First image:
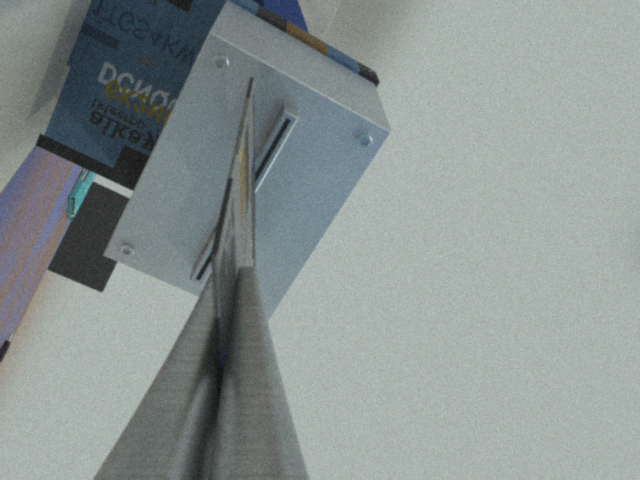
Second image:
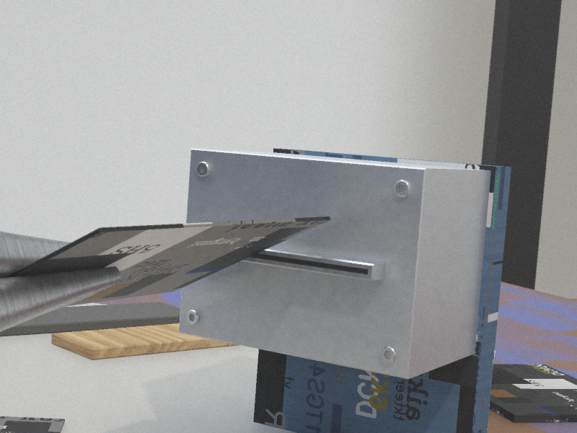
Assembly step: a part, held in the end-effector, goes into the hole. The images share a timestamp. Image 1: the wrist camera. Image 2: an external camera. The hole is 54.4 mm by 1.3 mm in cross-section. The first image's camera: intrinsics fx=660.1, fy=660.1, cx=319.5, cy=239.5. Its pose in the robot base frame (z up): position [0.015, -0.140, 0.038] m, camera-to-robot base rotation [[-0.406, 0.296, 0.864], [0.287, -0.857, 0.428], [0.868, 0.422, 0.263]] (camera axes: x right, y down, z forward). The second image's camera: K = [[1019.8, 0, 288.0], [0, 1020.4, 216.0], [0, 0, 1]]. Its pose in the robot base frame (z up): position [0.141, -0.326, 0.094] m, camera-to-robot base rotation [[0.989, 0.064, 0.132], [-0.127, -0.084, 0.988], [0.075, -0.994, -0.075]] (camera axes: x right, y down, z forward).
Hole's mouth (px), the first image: (240, 204)
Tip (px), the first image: (253, 179)
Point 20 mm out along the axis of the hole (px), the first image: (234, 240)
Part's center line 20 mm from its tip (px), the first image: (248, 213)
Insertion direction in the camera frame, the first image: [-0.03, -0.48, 0.87]
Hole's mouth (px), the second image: (275, 258)
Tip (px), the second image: (248, 255)
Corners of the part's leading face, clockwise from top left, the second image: (177, 286), (325, 218), (326, 221), (178, 289)
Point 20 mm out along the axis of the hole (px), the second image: (232, 263)
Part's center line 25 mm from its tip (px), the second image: (192, 261)
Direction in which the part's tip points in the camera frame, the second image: [0.52, -0.02, 0.85]
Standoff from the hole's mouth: 0 mm
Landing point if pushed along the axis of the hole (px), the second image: (249, 255)
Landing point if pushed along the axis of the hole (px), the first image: (253, 179)
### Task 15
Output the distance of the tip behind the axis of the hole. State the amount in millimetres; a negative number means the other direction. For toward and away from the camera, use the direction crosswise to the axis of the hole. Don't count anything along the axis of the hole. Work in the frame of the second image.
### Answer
8
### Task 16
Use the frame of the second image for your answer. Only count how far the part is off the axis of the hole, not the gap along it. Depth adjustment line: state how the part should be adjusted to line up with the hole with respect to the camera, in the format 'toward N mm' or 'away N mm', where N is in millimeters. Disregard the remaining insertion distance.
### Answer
toward 8 mm
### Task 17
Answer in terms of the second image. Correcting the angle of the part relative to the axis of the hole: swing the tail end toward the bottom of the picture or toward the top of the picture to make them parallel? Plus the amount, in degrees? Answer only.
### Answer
0°
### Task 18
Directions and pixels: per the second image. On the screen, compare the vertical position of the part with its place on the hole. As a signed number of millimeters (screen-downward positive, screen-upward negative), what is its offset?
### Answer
-2 mm
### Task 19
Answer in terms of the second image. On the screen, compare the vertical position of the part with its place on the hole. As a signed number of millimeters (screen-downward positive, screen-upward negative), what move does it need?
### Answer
+2 mm
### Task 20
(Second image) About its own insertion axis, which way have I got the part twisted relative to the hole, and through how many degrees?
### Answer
Counterclockwise, through 28 degrees.
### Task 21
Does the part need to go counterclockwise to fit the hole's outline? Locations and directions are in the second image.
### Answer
No
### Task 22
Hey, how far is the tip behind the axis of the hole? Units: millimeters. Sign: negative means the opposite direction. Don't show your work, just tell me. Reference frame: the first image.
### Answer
-8
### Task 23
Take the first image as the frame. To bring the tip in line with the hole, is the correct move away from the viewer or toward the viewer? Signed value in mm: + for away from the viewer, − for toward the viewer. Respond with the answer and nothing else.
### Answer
8
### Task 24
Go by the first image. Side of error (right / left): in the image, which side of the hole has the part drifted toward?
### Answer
Right
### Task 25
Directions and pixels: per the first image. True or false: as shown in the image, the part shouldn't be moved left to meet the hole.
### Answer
False
